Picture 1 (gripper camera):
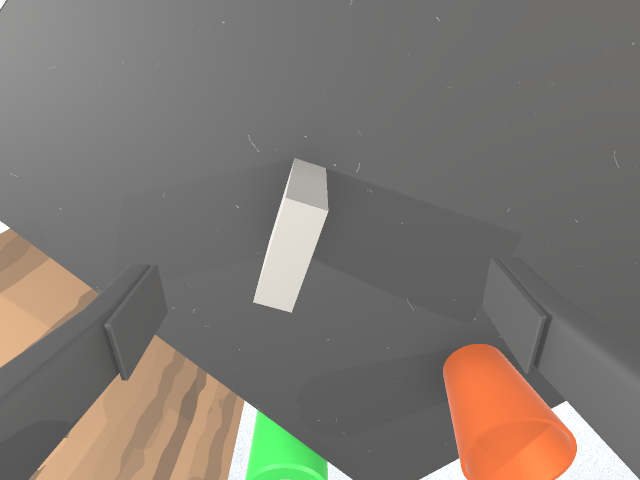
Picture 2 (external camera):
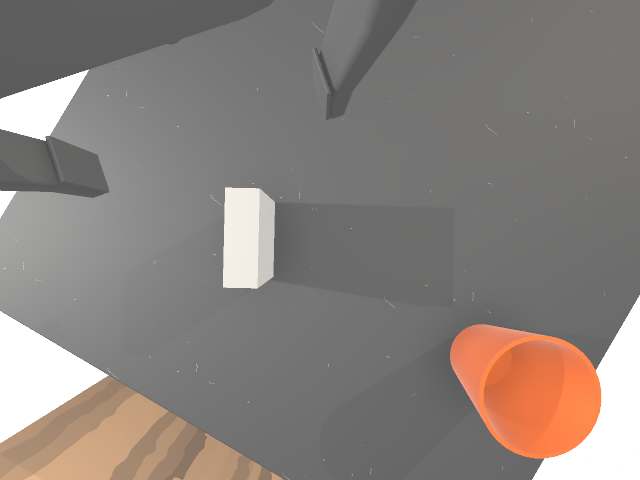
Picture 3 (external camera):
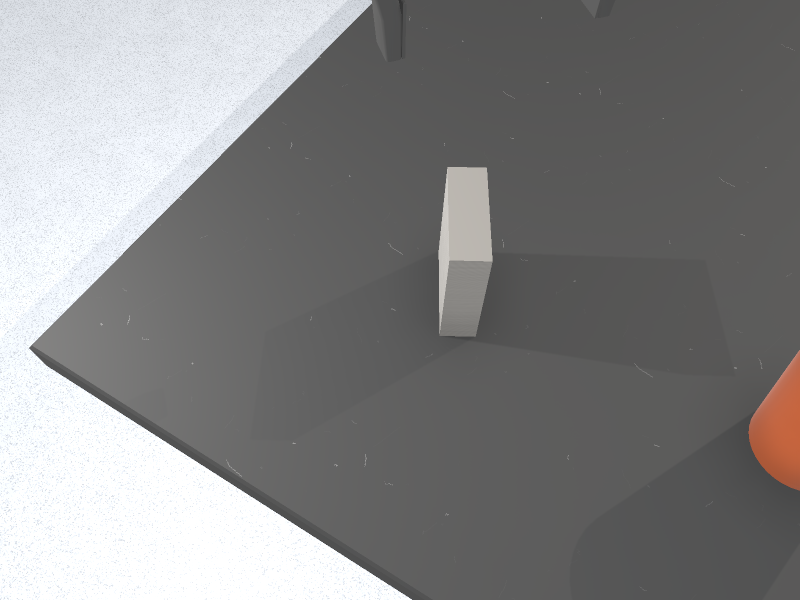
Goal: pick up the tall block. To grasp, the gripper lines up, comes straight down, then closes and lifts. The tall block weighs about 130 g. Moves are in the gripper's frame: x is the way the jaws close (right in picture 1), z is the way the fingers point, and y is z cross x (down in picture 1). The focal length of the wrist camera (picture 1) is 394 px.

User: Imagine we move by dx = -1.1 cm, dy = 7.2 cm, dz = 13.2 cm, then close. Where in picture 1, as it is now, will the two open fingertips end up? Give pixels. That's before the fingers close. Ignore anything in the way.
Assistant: (235, 274) and (380, 271)

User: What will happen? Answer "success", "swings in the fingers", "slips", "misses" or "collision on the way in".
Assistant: success

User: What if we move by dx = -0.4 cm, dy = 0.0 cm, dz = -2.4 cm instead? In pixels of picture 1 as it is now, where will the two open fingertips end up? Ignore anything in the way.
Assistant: (115, 338) and (505, 331)

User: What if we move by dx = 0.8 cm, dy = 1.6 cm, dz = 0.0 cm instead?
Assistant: (196, 329) and (502, 323)

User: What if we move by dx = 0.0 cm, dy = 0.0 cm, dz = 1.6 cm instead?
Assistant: (179, 264) and (468, 258)

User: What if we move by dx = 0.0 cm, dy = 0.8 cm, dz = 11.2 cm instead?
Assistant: (235, 196) and (408, 192)
